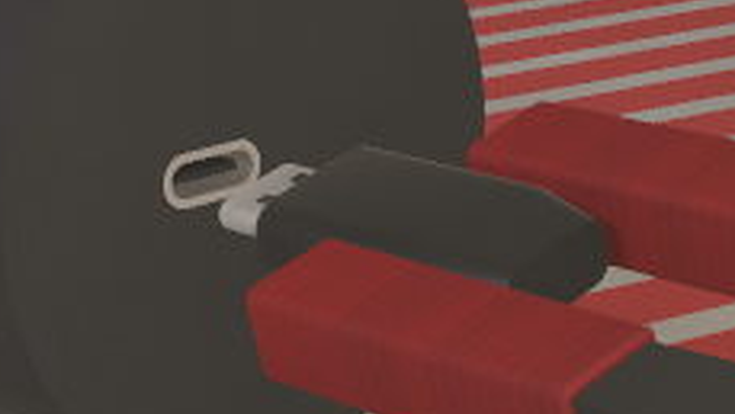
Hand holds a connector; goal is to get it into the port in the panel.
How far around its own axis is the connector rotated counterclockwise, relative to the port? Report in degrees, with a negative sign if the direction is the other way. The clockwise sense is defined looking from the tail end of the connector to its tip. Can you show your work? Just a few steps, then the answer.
Across its tip, its midline runs from (253, 181) to (260, 209)
Matched to the port, that would run from (256, 179) to (257, 210)
So it's rolled about 15° counterclockwise
Final answer: 15

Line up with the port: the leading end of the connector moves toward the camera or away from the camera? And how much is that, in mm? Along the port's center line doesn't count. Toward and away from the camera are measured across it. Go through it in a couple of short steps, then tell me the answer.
Tip at (257, 195), port at (212, 174)
Gap along the axis ≈ 11.6 mm
Pushed straight in, it lands at (162, 169)
Its miss has a component of 49.0 px toward the camera
Scale that way ≈ 9.19 px/mm
Offset = 49.0 / 9.19 = 5.3 mm
Final answer: 5.3 mm away

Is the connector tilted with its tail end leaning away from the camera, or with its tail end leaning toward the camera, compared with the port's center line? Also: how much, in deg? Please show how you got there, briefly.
If it were straight, the connector would be seen about 43° from end-on
It's seen about 43° from end-on
Its tail end leans 43 - 43 = 0°
Final answer: 0 deg

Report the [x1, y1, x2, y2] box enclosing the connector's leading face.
[217, 162, 295, 228]

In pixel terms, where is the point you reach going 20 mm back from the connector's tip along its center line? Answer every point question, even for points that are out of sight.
(439, 244)

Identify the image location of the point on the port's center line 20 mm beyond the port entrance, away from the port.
(380, 218)

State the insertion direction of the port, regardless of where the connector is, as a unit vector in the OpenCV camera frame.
[-0.64, -0.26, 0.72]

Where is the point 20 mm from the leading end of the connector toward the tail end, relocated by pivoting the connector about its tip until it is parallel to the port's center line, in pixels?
(439, 244)

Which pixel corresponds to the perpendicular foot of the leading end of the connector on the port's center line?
(306, 199)
